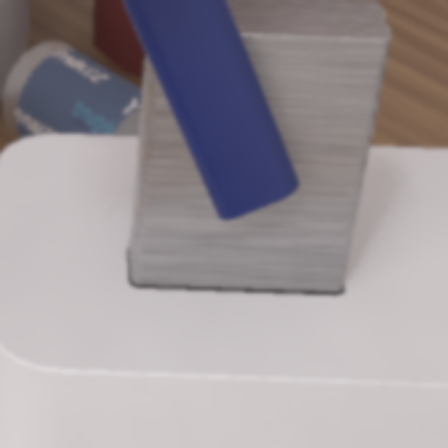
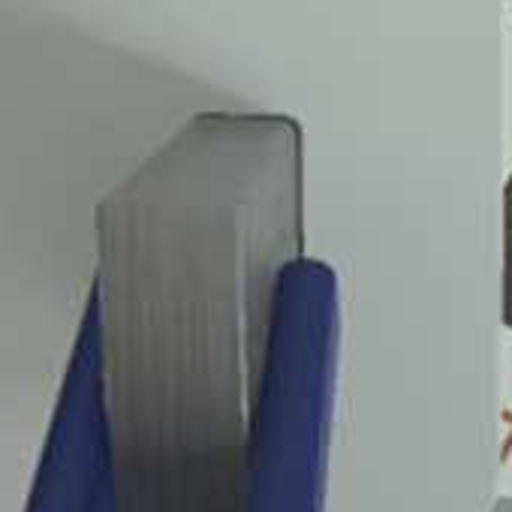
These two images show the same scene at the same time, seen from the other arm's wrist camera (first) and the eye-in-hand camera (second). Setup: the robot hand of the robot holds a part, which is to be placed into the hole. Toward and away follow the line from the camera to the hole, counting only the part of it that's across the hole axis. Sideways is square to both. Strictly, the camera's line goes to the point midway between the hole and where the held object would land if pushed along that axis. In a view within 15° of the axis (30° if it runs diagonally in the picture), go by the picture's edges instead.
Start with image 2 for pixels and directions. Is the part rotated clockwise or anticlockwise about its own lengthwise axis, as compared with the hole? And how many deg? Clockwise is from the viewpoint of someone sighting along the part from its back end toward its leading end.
0°

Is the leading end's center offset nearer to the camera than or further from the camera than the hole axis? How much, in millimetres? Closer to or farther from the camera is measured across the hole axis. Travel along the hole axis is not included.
0.2 mm further
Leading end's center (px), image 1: (234, 267)
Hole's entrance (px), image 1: (234, 269)
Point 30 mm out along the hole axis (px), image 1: (259, 97)
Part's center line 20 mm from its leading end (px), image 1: (250, 156)
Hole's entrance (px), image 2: (247, 259)
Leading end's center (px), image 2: (244, 259)
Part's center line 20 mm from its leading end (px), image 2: (216, 310)
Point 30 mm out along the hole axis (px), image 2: (201, 339)
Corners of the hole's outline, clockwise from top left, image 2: (188, 112), (301, 115), (306, 397), (197, 392)
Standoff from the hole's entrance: 0.2 mm
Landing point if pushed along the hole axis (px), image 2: (245, 259)
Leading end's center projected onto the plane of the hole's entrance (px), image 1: (234, 268)
